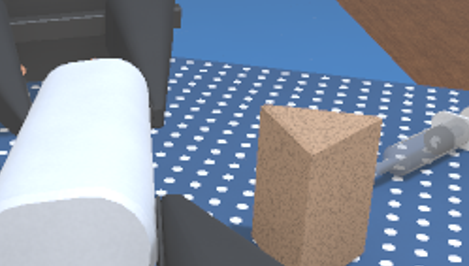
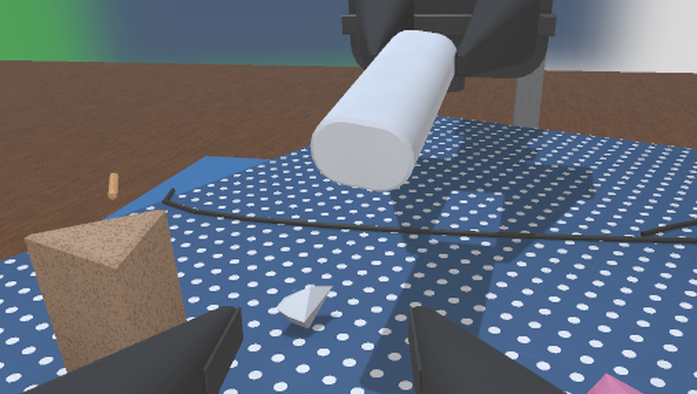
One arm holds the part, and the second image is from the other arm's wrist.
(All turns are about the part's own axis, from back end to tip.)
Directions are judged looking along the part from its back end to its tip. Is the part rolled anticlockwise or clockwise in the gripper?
anticlockwise
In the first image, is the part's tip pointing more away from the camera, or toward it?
away
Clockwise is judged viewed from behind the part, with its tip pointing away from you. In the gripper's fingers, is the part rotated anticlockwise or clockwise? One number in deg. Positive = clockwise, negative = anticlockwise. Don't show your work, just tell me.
-8
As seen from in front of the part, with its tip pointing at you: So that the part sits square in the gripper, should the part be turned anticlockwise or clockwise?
anticlockwise
